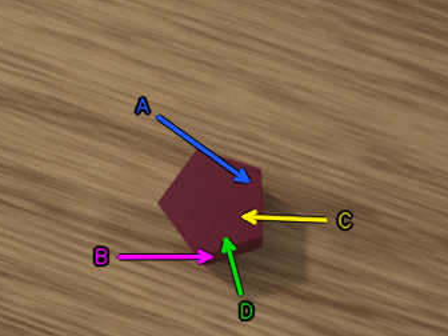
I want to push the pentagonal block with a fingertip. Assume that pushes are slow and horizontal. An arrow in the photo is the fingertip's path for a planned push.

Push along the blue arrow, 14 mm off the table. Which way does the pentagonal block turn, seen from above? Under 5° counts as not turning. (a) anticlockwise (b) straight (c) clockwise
c
